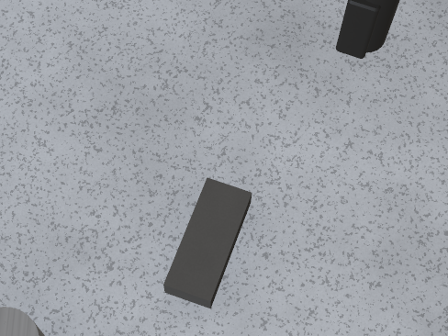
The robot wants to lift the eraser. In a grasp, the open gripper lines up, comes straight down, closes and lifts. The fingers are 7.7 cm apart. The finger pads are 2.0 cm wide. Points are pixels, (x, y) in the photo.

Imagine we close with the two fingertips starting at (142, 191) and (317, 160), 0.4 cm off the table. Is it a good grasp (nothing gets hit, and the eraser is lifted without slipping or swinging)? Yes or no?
No
